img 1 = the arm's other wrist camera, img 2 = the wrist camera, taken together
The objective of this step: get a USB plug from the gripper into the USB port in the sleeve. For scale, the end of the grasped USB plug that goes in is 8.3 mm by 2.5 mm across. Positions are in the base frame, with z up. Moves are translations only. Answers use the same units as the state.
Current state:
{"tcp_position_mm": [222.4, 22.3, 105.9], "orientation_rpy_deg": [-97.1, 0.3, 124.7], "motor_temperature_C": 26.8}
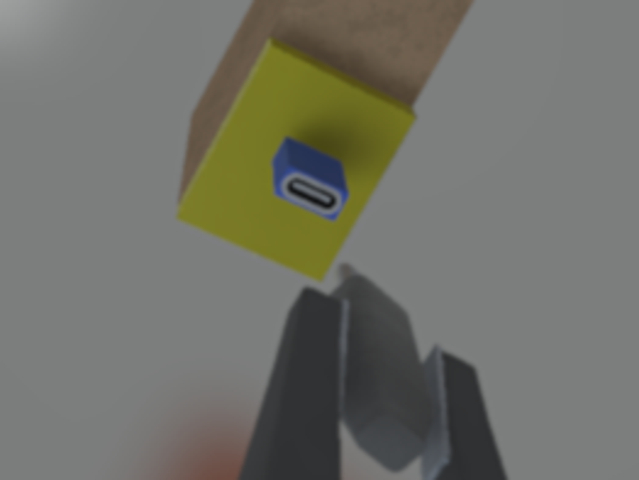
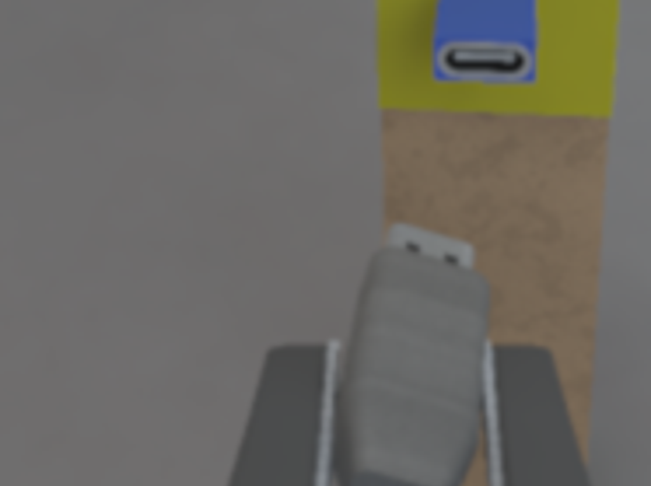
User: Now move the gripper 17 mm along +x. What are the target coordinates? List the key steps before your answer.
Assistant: Now at [222.4, 22.3, 105.9]
Move by [17.0, 0.0, 0.0]
x: 222.4 + 17.0 = 239.4
y: 22.3 + 0.0 = 22.3
z: 105.9 + 0.0 = 105.9
Answer: [239.4, 22.3, 105.9]
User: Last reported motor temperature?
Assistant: 26.8 C
